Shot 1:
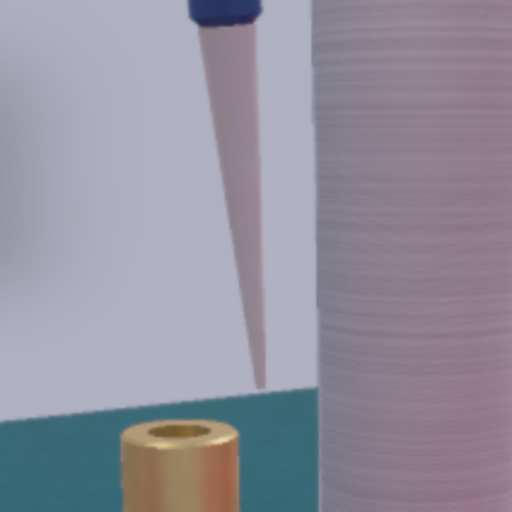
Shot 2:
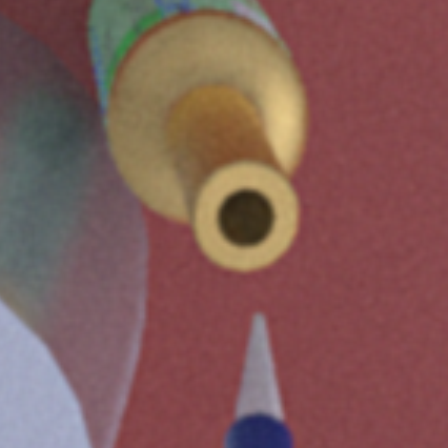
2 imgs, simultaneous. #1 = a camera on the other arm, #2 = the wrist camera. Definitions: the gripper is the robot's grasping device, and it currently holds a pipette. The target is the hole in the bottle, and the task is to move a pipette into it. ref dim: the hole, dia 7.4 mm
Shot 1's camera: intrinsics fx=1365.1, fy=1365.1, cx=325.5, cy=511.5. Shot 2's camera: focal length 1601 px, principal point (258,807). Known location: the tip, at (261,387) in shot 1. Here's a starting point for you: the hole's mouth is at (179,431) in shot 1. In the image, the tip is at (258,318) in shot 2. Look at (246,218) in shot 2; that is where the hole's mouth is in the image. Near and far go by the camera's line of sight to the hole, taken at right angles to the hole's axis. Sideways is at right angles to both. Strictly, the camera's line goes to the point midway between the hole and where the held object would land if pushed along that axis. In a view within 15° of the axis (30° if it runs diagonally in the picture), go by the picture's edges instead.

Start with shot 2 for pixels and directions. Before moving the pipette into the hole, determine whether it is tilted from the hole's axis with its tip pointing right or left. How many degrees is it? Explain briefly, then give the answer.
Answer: Tip at (258,318)
30 mm back along its center line: (258,412)
If it were straight, that would be at (292,413)
The difference has a component of 31.3 px left
At about 9.01 px/mm, that's 31.3 / 9.01 = 3.5 mm
Its rear end leans asin(3.5 / 30) = 7° that way, so its tip points right
Final answer: right, 7°
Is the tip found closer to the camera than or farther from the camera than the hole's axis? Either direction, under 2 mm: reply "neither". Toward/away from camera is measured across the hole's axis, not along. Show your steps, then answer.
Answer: Shot 2: tip at (258,318), hole at (246,218)
Shot 1: tip at (261,387), hole at (179,431)
Let g be the gap along the axis, d the offset away from shot 2's camera, and s the offset to the right in shot 2
s ≈ -2.9 mm
In shot 2 it looks 11.5 mm out along the axis: 0.31 g + 0.95 d + 0.02 s = 11.5
In shot 1 it looks 4.6 mm out along the axis: 0.98 g - 0.05 d + 0.2 s = 4.6
Solving: g = 5.8 mm, d = 10.3 mm
Final answer: farther
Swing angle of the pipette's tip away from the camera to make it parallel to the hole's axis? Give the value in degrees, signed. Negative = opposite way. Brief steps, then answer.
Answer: If it were straight, the pipette would be seen about 21° from end-on
It's seen about 19° from end-on
Its rear end leans 21 - 19 = 2° closer to the camera, so its tip points farther from the camera
Final answer: -2
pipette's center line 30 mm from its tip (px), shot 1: (234,108)
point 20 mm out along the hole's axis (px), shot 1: (173,255)
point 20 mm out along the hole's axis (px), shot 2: (267,271)
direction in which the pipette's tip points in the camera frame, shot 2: [0.00, -0.59, 0.80]
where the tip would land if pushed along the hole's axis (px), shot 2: (252,302)
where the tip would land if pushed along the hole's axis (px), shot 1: (262,439)
